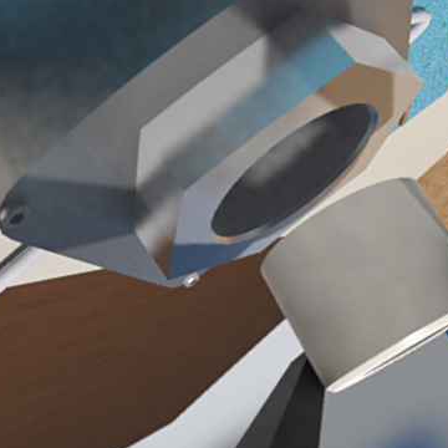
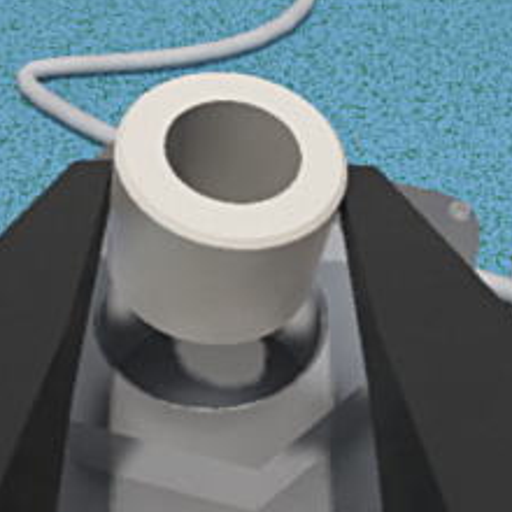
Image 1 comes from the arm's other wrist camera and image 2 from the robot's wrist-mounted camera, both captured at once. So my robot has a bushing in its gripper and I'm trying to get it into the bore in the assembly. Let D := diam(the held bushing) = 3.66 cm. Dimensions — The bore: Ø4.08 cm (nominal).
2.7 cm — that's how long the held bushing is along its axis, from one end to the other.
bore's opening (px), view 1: x=296, y=177
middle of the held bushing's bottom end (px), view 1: x=341, y=230
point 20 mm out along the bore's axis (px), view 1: x=356, y=252
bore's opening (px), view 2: x=210, y=314
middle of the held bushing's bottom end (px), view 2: x=211, y=255
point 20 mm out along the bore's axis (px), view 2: x=211, y=238
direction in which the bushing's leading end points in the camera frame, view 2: [-0.16, 0.69, 0.71]
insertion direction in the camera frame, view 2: [-0.03, 0.77, 0.64]
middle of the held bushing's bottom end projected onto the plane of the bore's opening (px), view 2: x=210, y=308
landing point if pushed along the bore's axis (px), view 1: x=299, y=177
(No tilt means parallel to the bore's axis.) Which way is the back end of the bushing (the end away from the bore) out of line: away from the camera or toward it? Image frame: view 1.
Toward it
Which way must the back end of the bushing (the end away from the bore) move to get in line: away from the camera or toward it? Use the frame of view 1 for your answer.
Away from the camera
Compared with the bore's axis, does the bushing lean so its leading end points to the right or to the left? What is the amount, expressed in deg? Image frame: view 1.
right, 8 deg
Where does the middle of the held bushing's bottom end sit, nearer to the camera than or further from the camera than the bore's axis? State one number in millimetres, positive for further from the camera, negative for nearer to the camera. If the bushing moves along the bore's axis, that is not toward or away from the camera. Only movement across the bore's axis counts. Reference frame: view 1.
1.3
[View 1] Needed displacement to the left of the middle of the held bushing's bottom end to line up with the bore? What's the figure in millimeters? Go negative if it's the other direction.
0.3
